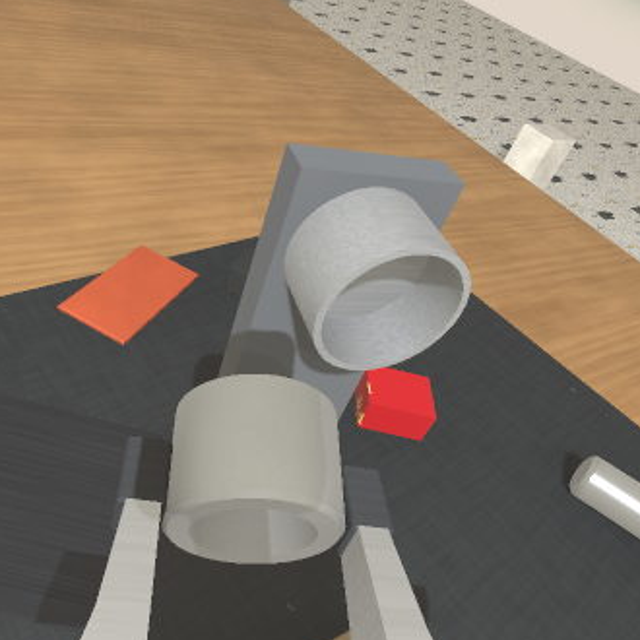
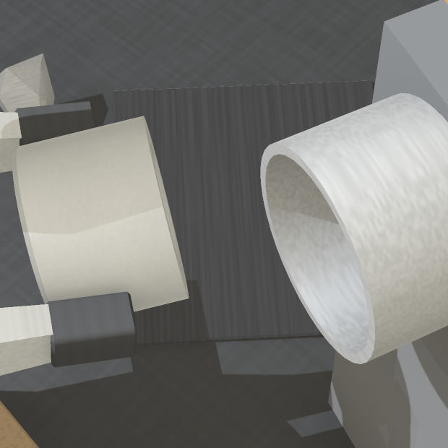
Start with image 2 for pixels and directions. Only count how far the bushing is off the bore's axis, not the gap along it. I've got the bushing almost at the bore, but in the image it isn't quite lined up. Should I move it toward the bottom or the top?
bottom

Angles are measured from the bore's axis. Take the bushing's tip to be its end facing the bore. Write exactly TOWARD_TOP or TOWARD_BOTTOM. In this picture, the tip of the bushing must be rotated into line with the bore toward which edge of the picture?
TOWARD_TOP

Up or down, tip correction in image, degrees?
Up 8.7°

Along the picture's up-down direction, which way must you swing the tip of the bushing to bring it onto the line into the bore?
Upward

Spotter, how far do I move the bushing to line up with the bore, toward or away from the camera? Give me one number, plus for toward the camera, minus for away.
+33.7 mm

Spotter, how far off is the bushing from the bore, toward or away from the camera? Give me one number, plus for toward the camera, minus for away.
-33.7 mm

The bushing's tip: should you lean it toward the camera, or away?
away

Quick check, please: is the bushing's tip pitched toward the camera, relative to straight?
Yes
